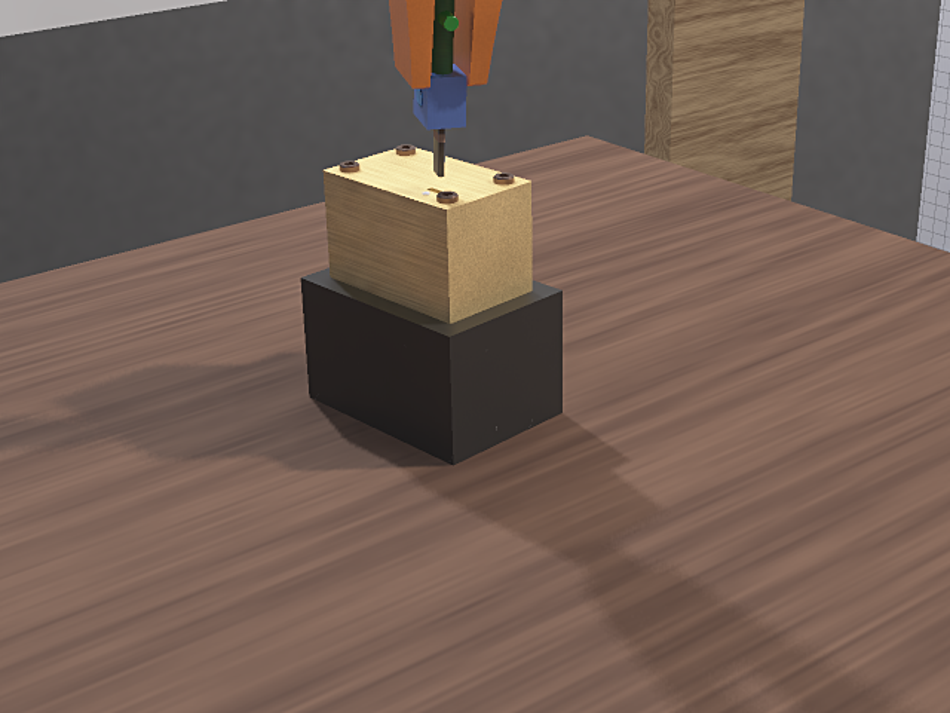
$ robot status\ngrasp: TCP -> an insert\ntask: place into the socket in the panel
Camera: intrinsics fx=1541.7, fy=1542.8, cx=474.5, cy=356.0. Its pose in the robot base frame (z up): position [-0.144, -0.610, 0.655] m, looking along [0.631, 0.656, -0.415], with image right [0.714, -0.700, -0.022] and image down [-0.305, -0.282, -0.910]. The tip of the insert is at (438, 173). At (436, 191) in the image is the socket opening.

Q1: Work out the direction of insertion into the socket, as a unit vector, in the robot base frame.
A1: [0.00, 0.00, -1.00]

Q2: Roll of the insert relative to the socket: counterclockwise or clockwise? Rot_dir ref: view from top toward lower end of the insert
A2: Clockwise

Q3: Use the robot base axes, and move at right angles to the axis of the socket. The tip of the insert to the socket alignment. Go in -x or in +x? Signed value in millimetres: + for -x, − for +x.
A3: 1.2

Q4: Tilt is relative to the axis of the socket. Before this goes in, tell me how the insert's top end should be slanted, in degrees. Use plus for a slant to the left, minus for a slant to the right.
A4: +2°

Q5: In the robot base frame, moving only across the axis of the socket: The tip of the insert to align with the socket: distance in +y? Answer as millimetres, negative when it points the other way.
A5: 0.0

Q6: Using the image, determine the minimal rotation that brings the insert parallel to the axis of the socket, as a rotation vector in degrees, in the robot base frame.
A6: [-3, 0, 0]

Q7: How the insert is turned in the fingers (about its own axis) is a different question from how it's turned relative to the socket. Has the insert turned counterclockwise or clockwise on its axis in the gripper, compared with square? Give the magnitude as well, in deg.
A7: Can't tell exactly from this view: probably between 26° clockwise and 6° counterclockwise. I'd look again from closer, or from another side.

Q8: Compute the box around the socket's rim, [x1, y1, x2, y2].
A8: [425, 187, 446, 194]

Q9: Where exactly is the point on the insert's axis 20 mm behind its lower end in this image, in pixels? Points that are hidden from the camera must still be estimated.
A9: (439, 103)

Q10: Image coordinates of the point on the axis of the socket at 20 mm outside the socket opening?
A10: (433, 120)

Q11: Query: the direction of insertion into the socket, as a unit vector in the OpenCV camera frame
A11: [0.02, 0.91, 0.41]

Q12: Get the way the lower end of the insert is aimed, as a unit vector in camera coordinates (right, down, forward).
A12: [-0.02, 0.89, 0.45]

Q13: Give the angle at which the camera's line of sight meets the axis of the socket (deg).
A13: 72

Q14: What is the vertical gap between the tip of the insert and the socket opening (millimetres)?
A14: 4.8

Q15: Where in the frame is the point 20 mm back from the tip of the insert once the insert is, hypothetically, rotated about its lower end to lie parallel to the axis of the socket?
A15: (436, 103)

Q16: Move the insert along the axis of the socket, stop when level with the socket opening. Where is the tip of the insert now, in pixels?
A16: (439, 190)
